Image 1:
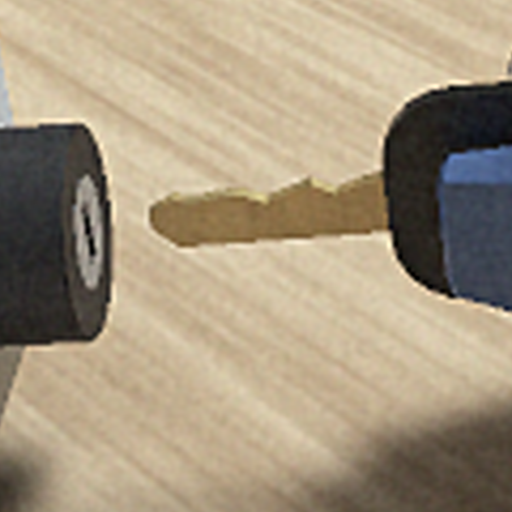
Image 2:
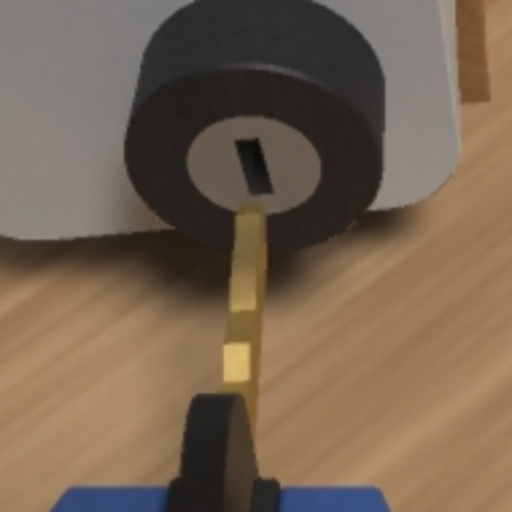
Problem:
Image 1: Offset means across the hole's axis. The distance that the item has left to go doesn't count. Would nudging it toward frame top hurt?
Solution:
Yes
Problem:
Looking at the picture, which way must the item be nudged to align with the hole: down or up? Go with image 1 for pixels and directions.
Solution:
Down
